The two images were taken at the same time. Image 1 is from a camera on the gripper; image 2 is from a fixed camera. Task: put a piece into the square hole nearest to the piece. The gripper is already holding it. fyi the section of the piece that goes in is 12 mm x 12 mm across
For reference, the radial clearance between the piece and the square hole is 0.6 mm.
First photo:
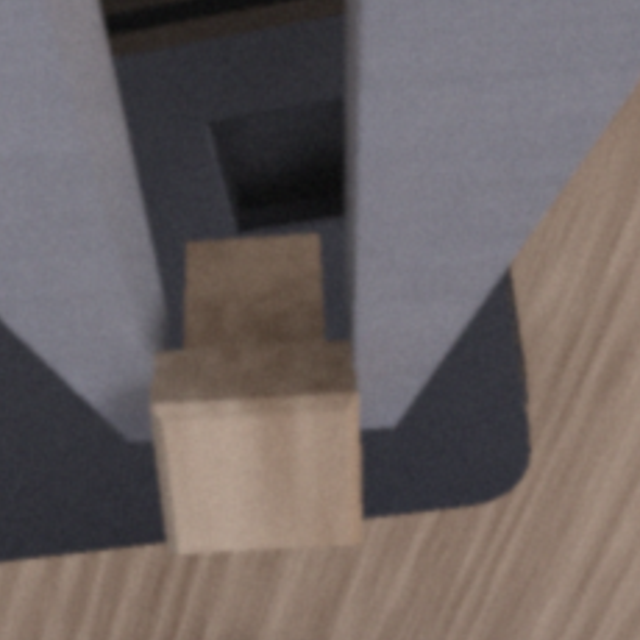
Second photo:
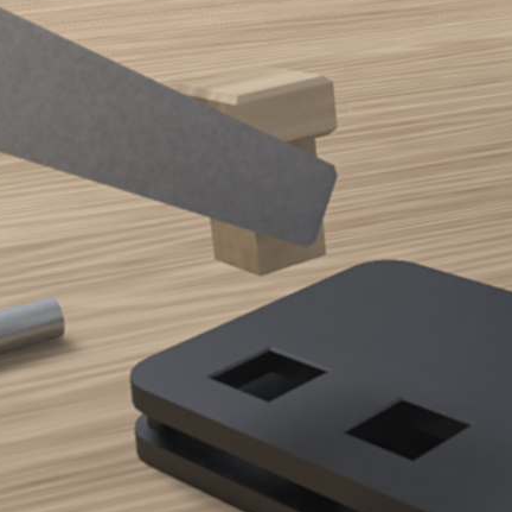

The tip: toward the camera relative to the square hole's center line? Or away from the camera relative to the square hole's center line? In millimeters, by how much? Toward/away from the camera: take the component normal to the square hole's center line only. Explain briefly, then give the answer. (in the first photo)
The first photo: tip at (256, 290), square hole at (286, 171)
The second photo: tip at (270, 258), square hole at (269, 373)
Let g be the gap along the axis, d the offset away from the first photo's camera, and s the offset to the right in the first photo
s ≈ -1.7 mm
In the first photo it looks 11.0 mm out along the axis: 0.55 g + 0.84 d + 0.01 s = 11.0
In the second photo it looks 16.9 mm out along the axis: 0.9 g + 0.19 d + 0.39 s = 16.9
Solving: g = 19.4 mm, d = 0.4 mm
Final answer: Away, 0.4 mm

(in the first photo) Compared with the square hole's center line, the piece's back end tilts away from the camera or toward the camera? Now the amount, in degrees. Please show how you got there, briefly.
If it were straight, the piece would be seen about 37° from end-on
It's seen about 36° from end-on
Its back end leans 37 - 36 = 1° toward the camera, so its tip points away from the camera
Final answer: Toward, 1°

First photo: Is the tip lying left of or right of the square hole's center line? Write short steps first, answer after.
Tip at (256, 290), square hole at (286, 171)
Gap along the axis ≈ 19.5 mm
Pushed straight in, it lands at (268, 173)
Its miss has a component of 17.4 px left
Scale that way ≈ 9.98 px/mm
Offset = 17.4 / 9.98 = 1.7 mm
Final answer: Left

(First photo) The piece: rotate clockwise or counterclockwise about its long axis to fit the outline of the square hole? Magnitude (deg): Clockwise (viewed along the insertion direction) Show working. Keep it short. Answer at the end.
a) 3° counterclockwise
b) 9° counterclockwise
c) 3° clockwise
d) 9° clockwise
Across its tip, its midline runs from (192, 294) to (320, 286)
Matched to the square hole, that would run from (194, 303) to (319, 278)
So it's rolled about 9° clockwise
Final answer: b

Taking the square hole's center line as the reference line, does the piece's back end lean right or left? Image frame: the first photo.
Right

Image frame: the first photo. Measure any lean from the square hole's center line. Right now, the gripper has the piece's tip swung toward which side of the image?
Left
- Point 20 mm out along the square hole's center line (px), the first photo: (275, 292)
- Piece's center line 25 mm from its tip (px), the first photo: (259, 467)
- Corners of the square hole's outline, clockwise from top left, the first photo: (207, 125), (338, 102), (362, 214), (237, 235)
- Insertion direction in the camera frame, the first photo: [0.11, -0.73, 0.67]
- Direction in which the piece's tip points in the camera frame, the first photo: [0.03, -0.73, 0.69]
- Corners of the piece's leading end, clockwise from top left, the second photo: (214, 260), (279, 240), (326, 255), (260, 277)
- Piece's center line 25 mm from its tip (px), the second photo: (253, 94)
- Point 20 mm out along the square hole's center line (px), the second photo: (262, 251)
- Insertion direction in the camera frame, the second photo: [0.02, 0.95, 0.30]
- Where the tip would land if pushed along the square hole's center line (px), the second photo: (277, 376)
